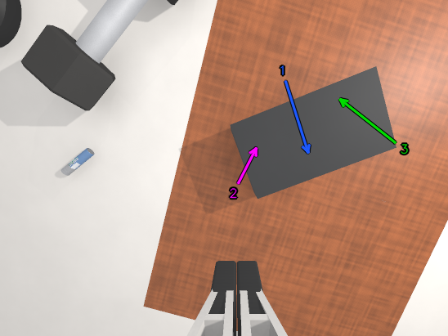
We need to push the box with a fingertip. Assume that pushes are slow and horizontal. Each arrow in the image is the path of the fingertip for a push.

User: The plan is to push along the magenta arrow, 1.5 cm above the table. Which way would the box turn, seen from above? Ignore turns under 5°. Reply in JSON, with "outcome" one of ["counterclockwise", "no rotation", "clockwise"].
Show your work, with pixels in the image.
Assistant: The push goes from [238, 183] to [256, 148].
In the image, it goes mostly up.
The center of mass is at [305, 138].
The push's line passes left of the center of mass.
Pushing up, left of the center of mass, turns it clockwise.
Answer: {"outcome": "clockwise"}
